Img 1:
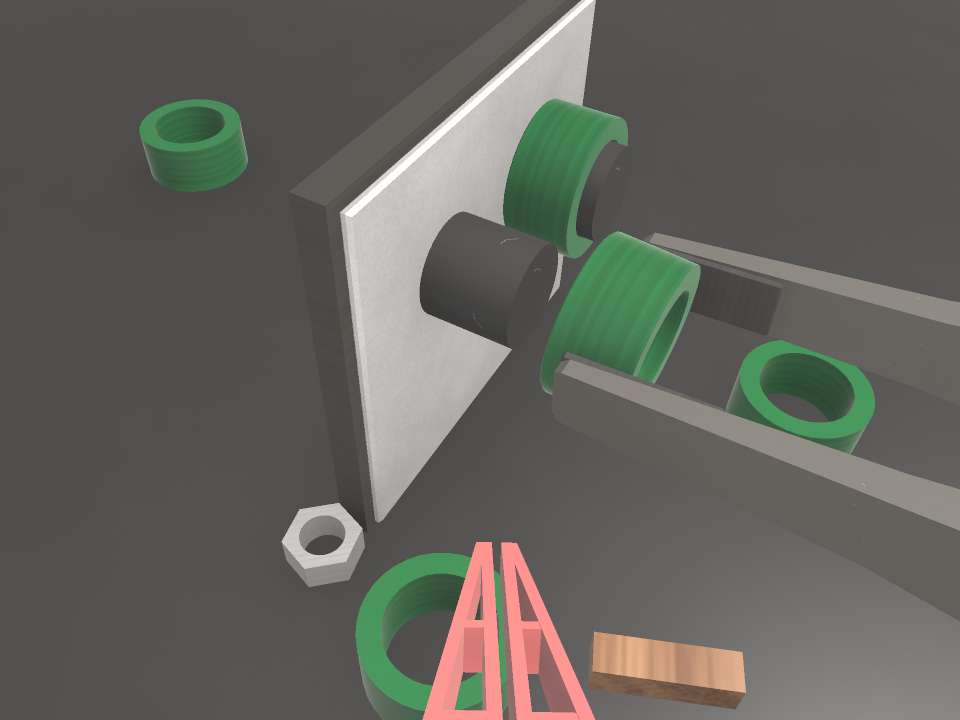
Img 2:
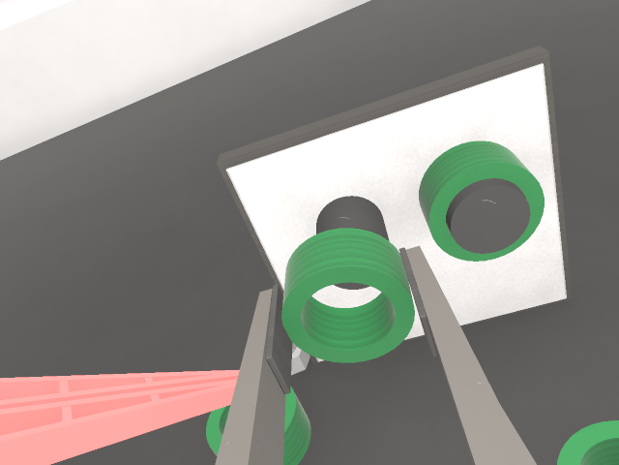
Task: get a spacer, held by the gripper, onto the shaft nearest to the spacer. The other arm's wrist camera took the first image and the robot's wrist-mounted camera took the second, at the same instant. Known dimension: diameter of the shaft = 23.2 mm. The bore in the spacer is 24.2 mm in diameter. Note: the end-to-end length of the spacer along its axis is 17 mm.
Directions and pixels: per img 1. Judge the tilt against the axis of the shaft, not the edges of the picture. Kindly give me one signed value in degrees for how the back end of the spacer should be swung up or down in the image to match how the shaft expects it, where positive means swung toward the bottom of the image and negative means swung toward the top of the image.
-3.4°

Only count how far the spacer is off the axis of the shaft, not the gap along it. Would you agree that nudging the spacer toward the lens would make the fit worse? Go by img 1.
Yes

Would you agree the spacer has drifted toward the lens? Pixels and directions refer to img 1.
Yes

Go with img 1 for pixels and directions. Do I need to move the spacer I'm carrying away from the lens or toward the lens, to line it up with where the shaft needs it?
I need to move it away from the lens.

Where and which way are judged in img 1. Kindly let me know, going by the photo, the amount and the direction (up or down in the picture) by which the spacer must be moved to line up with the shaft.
Down, 0.7 mm

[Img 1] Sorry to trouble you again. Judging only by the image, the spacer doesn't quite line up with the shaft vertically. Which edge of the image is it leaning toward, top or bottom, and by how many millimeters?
Top, 0.7 mm
